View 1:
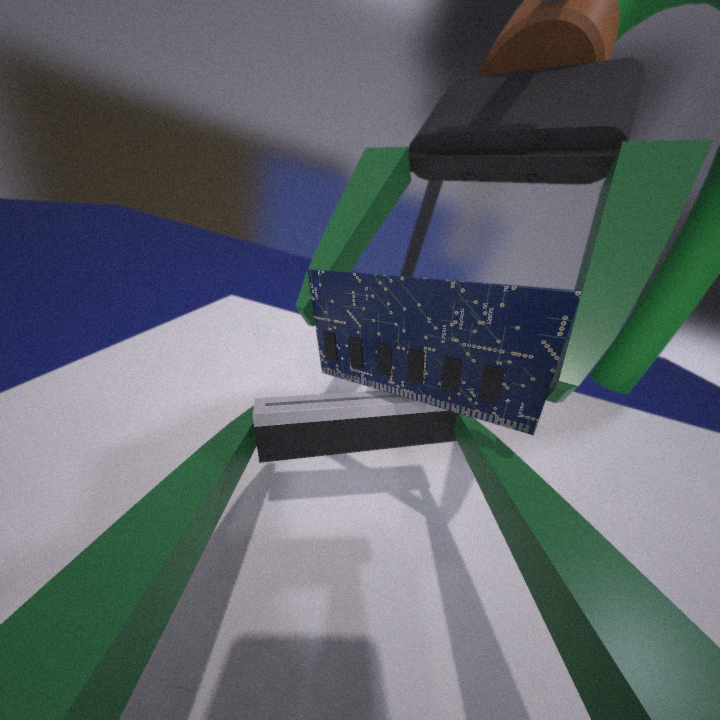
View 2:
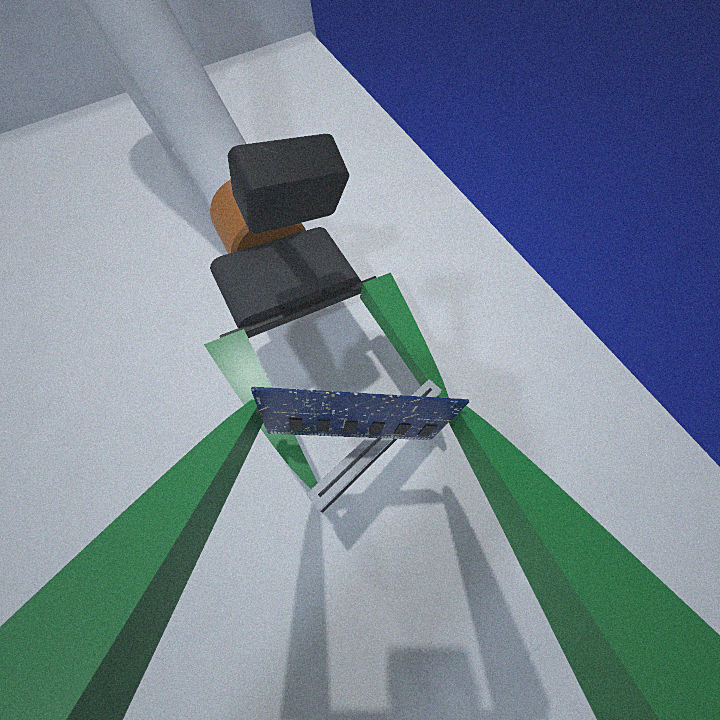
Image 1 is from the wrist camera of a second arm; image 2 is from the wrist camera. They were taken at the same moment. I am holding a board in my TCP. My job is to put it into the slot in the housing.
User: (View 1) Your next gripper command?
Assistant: Swing the board's tail end 6.8° right and 2.3° away from the camera, pivoting on its leading end. Roll it 42.9° counterclockwise, as seen from its tail end. Shift the board 17 mm left and 5 mm away from the camera. Then push it straight in.

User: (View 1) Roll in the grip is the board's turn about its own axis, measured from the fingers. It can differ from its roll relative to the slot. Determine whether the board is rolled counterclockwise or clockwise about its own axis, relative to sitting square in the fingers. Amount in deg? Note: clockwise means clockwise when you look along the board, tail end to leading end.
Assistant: counterclockwise, 0.2°
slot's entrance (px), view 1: (371, 397)
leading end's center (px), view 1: (409, 397)
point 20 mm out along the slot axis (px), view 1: (375, 360)
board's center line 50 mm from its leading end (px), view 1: (413, 282)
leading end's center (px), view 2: (351, 435)
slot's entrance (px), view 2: (380, 436)
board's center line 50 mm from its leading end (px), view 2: (364, 396)
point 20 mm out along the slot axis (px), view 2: (384, 427)
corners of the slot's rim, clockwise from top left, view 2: (320, 491), (428, 389), (430, 391), (322, 495)
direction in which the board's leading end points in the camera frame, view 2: [-0.13, 0.56, 0.82]
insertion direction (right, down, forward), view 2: [-0.04, 0.50, 0.87]
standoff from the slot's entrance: 7 mm
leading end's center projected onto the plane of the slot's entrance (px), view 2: (351, 438)
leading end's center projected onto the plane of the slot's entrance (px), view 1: (407, 409)

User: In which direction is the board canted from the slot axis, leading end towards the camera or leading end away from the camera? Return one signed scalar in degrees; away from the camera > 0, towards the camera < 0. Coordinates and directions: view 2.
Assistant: -5.6
